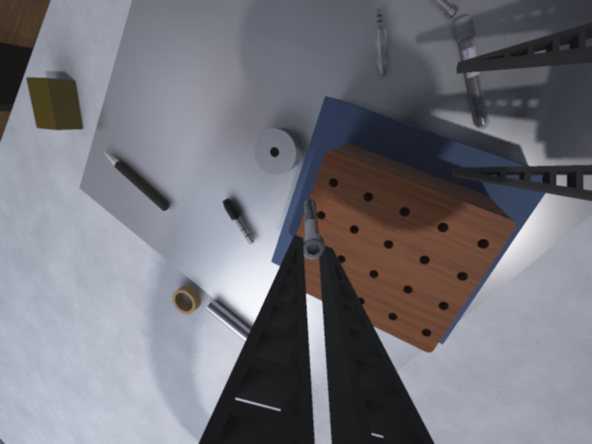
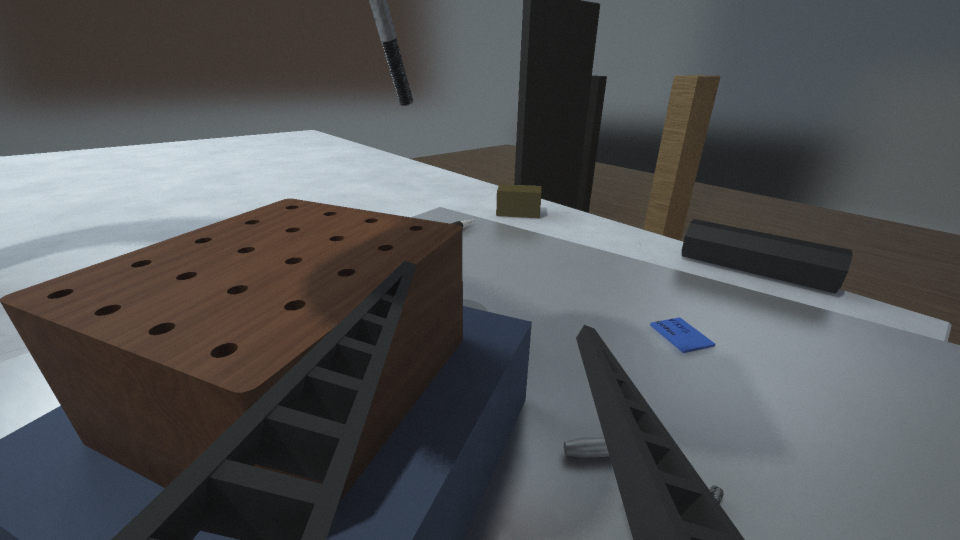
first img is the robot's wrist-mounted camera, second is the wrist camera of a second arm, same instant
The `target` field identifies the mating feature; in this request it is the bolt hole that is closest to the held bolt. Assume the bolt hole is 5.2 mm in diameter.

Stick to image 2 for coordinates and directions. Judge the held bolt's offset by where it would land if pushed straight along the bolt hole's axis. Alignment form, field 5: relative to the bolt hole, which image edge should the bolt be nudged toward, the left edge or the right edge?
Right edge
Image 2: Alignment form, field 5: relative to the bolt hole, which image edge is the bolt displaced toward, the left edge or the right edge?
Left edge
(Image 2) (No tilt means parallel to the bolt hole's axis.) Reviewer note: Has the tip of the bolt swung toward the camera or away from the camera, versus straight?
The tip has swung 16° away from the camera.
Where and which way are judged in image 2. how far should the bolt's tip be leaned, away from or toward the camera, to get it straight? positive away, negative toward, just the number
-16°
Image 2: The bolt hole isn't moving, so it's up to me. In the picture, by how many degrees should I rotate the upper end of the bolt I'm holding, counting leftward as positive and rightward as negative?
-12°
